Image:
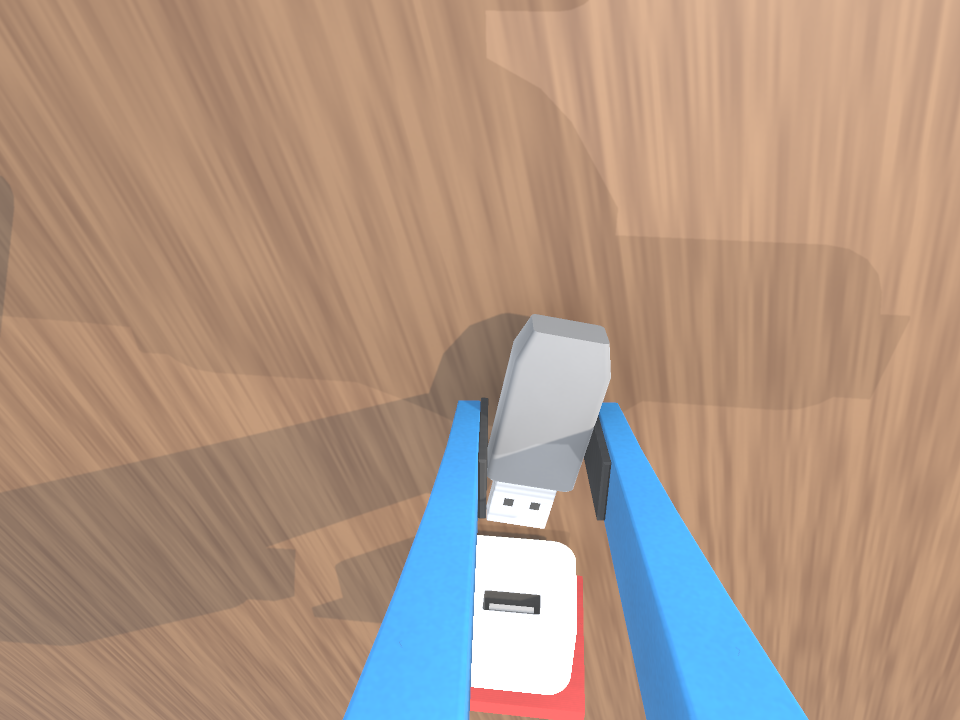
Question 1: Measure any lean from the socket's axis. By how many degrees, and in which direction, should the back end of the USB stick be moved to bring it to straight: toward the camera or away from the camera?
8°, toward the camera

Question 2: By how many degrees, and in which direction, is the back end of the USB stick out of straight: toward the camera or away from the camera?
8°, away from the camera

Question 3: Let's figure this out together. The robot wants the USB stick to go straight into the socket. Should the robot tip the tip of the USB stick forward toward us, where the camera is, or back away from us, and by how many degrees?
Back away from us, 8 degrees.

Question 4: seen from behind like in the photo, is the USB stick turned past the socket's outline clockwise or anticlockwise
anticlockwise

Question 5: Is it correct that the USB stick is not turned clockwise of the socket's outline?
Yes

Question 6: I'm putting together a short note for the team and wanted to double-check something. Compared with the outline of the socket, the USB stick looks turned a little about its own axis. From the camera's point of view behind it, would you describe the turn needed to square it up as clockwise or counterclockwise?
Clockwise

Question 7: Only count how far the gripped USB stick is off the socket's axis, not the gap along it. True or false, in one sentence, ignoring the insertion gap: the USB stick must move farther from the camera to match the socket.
False, it must not move farther from the camera.

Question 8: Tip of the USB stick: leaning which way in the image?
Left

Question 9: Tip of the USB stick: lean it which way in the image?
Right
